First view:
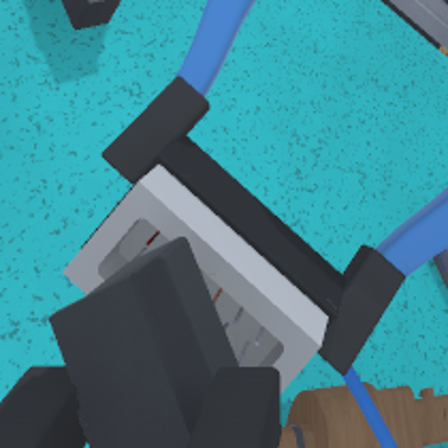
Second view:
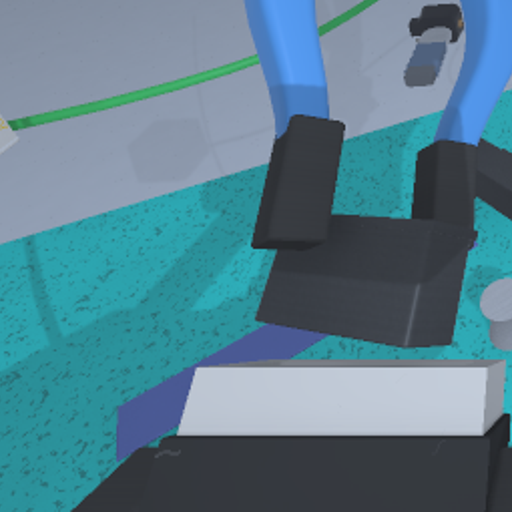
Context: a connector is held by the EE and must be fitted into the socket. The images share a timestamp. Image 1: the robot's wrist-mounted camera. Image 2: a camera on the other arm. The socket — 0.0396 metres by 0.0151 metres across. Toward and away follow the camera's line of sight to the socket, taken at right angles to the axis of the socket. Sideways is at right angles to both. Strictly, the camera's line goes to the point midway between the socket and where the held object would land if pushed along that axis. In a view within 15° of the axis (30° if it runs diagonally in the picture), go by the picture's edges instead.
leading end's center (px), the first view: (192, 346)
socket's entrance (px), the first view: (189, 308)
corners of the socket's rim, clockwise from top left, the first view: (141, 214), (287, 348), (239, 404), (94, 270)
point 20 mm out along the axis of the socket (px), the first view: (142, 383)
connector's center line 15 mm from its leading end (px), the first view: (154, 398)
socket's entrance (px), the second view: (367, 363)
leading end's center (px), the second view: (351, 332)
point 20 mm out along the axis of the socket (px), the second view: (386, 249)
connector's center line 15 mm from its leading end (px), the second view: (371, 250)
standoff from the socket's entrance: 5.0 mm
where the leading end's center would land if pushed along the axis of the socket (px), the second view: (345, 362)
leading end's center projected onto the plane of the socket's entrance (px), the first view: (202, 329)
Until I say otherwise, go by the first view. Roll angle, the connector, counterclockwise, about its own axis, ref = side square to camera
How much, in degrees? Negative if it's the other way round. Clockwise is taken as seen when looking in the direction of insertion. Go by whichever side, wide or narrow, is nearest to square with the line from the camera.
-26
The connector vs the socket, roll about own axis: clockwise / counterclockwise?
clockwise
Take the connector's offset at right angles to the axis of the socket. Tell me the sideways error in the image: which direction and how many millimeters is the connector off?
Right, 4.4 mm
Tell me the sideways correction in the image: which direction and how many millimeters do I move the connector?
Left, 4.4 mm
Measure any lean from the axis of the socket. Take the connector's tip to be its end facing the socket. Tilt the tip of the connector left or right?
Left
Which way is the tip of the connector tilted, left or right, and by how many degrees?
Right, 5 degrees
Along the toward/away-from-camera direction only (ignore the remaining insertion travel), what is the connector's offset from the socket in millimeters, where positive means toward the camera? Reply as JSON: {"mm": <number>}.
{"mm": -2.1}
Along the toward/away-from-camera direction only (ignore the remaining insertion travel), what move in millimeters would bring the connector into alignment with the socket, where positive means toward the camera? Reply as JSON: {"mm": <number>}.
{"mm": 2.1}
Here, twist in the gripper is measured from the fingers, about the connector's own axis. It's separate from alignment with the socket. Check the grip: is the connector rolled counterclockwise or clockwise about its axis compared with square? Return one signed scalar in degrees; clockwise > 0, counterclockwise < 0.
-26
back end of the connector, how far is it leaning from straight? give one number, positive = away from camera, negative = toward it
-4°
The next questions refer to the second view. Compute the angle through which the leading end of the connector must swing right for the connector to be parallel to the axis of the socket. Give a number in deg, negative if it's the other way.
+4
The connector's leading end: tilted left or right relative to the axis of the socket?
left
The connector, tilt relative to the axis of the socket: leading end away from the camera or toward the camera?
away
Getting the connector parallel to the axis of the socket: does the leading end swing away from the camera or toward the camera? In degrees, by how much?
5° toward
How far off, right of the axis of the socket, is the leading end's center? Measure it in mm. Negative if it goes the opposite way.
-3.9
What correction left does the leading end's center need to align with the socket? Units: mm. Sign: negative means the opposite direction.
-3.9
